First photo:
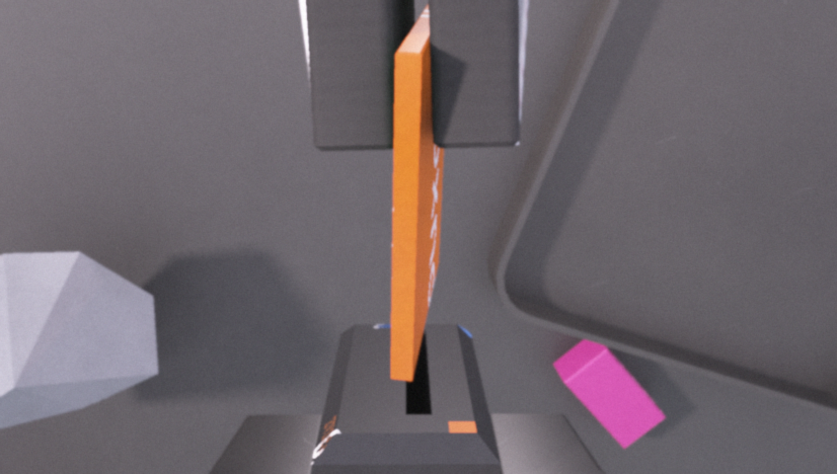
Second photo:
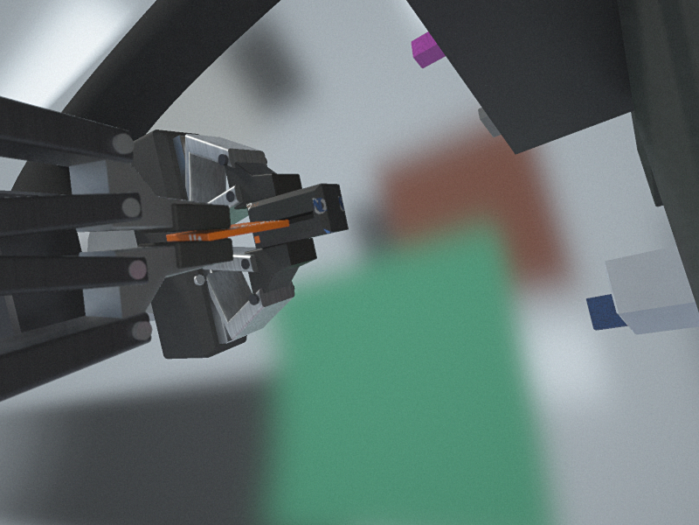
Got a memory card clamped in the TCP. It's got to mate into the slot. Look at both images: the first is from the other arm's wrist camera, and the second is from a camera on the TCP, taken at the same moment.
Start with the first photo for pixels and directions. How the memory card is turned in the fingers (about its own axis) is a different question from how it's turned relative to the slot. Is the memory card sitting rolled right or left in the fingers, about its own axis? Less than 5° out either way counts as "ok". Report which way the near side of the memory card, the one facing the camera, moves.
ok

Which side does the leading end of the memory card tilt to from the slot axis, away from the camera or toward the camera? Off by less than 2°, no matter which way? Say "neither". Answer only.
away

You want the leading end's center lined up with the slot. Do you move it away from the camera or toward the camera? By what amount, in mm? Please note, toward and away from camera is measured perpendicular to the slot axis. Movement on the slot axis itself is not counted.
3 mm away

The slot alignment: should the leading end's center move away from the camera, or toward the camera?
away

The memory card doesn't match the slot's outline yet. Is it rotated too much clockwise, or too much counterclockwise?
It's rotated too much clockwise.

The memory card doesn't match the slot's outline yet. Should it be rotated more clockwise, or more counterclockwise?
It should be rotated more counterclockwise.

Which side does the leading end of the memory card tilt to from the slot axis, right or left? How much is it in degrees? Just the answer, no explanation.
1.5° left

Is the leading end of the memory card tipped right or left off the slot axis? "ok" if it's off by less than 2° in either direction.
ok

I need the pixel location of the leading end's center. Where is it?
(417, 315)

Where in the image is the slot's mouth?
(417, 366)

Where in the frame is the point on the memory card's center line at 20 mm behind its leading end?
(423, 144)

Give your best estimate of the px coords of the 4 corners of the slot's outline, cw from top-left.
(405, 330), (425, 330), (432, 414), (405, 414)

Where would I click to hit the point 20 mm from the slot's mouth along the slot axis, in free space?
(417, 199)

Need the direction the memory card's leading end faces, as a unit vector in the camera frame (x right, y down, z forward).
[-0.03, 0.89, 0.46]

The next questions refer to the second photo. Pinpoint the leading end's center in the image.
(266, 224)

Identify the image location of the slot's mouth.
(285, 221)

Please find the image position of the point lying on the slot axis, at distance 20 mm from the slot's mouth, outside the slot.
(251, 224)

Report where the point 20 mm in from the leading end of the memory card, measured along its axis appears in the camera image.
(219, 232)

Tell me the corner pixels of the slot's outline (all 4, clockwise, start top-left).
(259, 224), (312, 210), (314, 218), (261, 231)

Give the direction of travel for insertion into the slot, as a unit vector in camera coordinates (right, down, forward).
[0.44, -0.14, 0.89]

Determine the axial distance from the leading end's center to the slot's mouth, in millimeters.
8

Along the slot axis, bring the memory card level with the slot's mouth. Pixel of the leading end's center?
(278, 222)

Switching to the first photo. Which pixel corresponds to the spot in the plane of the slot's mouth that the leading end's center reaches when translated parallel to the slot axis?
(417, 378)
